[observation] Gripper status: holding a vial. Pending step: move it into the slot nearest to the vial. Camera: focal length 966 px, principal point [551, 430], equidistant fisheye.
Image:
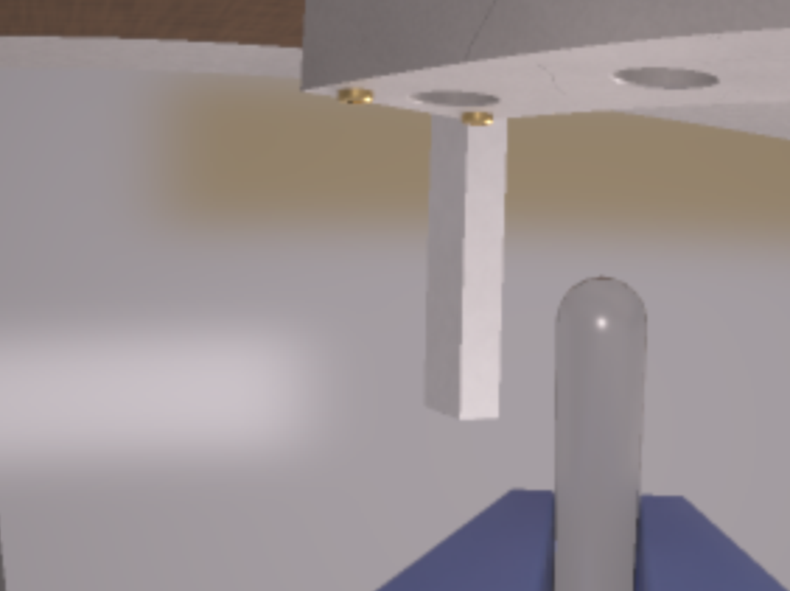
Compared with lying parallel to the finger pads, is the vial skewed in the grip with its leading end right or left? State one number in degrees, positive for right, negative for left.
-1
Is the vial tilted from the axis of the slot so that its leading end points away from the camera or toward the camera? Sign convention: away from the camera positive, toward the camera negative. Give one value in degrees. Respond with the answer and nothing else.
-13
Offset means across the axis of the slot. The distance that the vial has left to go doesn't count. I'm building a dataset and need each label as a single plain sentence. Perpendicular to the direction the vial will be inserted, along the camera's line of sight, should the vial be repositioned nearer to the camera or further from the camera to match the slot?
It should be repositioned further from the camera.
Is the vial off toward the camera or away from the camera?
toward the camera
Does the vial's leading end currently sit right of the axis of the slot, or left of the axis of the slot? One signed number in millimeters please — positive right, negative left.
-6.6
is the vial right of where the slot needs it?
no
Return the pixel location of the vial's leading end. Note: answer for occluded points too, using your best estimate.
[602, 278]
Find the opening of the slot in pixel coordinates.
[664, 78]
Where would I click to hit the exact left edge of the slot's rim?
[612, 76]
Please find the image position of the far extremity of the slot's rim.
[662, 88]
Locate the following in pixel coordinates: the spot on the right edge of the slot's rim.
[716, 81]
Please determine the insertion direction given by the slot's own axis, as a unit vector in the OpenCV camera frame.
[0.03, -0.98, -0.17]
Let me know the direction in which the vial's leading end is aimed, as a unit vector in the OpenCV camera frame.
[0.01, -0.93, -0.38]
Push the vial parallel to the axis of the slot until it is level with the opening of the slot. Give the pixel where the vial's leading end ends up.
[609, 65]
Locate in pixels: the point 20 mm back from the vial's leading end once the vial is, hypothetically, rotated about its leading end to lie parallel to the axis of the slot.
[596, 447]
